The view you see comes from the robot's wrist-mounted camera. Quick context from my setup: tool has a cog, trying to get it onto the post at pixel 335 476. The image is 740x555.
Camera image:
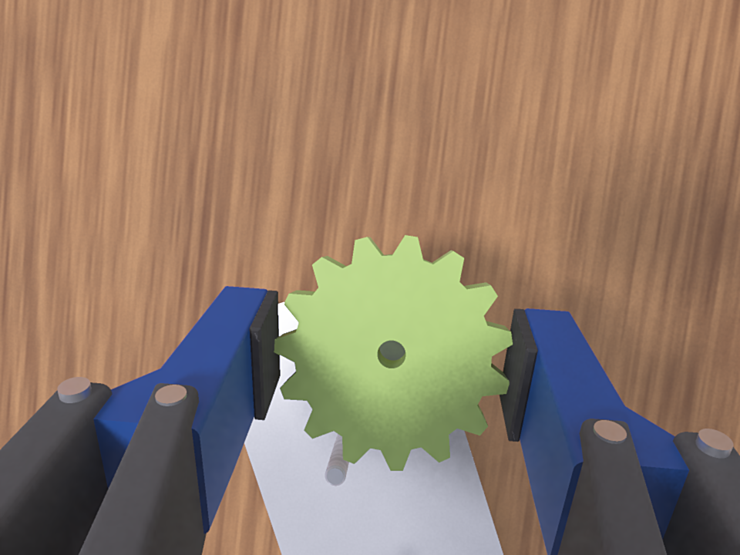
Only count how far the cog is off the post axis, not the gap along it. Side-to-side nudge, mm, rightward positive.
-7 mm
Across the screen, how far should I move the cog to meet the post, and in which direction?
7 mm to the left
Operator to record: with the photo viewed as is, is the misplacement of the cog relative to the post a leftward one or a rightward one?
Rightward
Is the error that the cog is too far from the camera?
No
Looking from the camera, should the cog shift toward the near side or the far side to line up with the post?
Far side
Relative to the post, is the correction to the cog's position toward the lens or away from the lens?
Away from the lens
